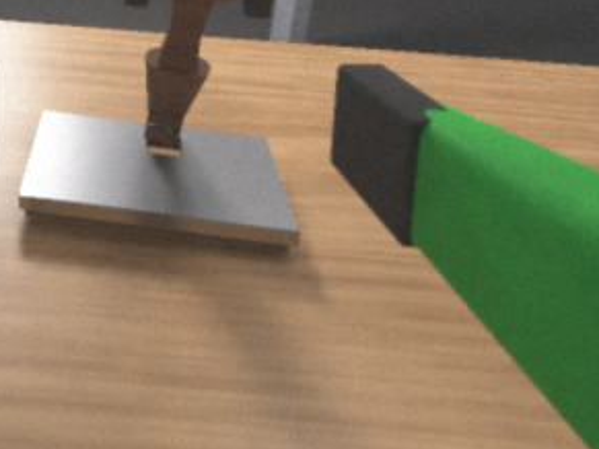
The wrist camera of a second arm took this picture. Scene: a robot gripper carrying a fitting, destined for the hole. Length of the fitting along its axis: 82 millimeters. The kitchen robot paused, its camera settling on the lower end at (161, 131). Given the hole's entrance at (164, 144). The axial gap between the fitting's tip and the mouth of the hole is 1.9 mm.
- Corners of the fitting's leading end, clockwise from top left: (147, 118), (177, 125), (176, 145), (144, 138)
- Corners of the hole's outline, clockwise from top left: (146, 134), (181, 138), (183, 156), (147, 152)
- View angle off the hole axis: 60 degrees
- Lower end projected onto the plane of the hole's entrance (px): (160, 135)

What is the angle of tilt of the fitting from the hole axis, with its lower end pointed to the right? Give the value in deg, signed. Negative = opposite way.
-5

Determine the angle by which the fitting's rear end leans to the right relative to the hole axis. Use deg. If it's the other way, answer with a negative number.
+5

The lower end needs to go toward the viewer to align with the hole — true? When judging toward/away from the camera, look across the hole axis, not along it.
Yes

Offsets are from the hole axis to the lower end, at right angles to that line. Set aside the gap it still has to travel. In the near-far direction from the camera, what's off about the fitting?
It's too far from the camera.

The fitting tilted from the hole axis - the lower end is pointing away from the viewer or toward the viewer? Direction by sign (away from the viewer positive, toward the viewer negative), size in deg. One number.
+9

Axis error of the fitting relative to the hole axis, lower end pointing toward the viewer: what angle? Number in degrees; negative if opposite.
-9

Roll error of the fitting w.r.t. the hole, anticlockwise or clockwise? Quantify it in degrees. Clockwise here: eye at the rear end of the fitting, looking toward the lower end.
Hard to tell from this view: somewhere between 28 degrees clockwise and 1 degree anticlockwise. I'd look again from closer, or from another side.

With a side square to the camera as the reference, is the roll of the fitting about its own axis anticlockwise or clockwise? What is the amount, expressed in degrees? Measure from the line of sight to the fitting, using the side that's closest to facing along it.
Can't tell exactly from this view: probably between 19 degrees clockwise and 9 degrees anticlockwise. A closer look or another angle would help.
